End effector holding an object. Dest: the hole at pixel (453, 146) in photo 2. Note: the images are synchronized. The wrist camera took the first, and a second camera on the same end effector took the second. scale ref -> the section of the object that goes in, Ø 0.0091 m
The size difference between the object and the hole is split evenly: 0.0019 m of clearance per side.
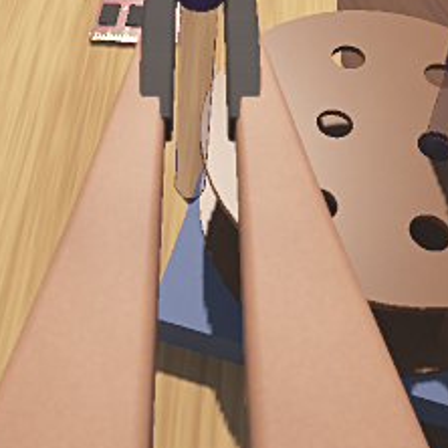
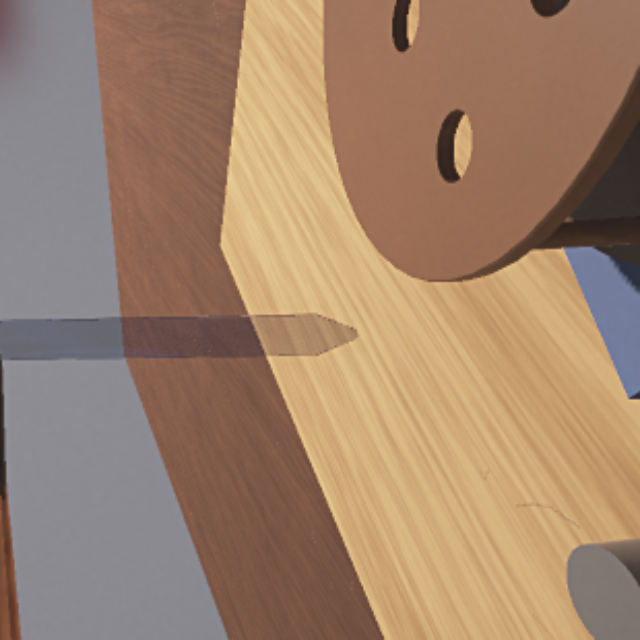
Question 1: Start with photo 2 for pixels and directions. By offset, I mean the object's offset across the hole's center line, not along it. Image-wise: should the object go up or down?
Up

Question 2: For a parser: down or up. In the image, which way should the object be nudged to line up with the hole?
up

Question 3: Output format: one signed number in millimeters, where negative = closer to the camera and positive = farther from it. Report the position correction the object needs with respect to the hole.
-21

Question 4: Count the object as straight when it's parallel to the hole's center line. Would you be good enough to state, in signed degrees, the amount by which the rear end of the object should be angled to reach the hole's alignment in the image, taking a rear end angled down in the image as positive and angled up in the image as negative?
+2°

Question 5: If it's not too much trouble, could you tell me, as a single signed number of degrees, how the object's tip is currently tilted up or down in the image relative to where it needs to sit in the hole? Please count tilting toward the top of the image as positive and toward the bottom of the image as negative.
-2°

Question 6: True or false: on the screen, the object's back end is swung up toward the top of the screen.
True
